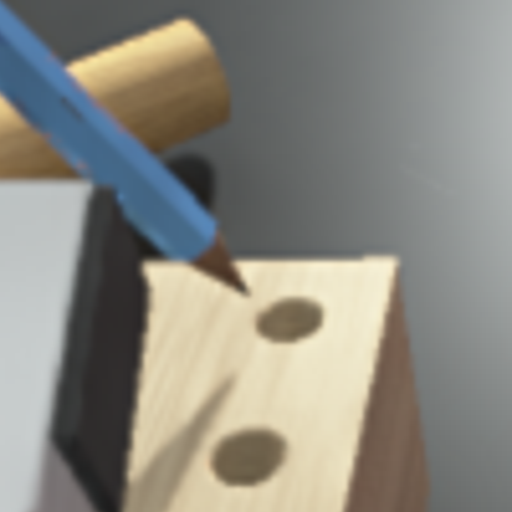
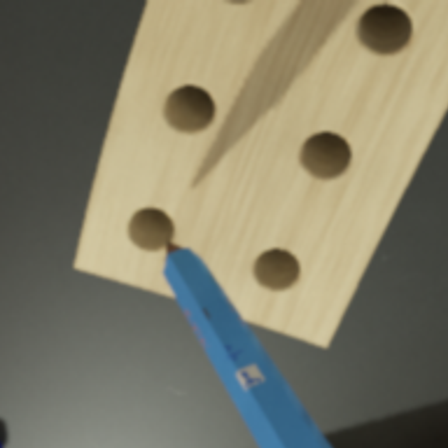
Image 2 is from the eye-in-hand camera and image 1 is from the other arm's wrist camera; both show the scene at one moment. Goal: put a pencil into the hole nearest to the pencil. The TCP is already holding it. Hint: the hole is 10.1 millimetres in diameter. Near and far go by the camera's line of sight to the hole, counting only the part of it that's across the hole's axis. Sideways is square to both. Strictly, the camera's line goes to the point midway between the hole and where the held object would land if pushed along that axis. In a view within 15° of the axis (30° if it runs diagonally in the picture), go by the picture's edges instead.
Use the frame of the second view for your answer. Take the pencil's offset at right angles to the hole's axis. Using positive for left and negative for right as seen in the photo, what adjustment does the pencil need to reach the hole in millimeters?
+5 mm
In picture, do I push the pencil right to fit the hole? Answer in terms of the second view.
No
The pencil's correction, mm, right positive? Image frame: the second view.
-5 mm
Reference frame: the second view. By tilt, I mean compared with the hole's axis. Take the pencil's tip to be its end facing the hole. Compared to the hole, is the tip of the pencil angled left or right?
Left.
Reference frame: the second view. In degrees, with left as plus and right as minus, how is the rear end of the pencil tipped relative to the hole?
-20.0°
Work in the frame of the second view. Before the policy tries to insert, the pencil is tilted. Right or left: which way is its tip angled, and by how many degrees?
Left, 20.0 degrees
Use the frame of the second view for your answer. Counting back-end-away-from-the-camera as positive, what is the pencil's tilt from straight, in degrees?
-16.4 degrees
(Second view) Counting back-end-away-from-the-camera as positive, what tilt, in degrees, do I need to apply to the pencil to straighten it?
16.4 degrees
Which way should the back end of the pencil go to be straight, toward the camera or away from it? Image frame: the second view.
Away from the camera, by 16.4°.
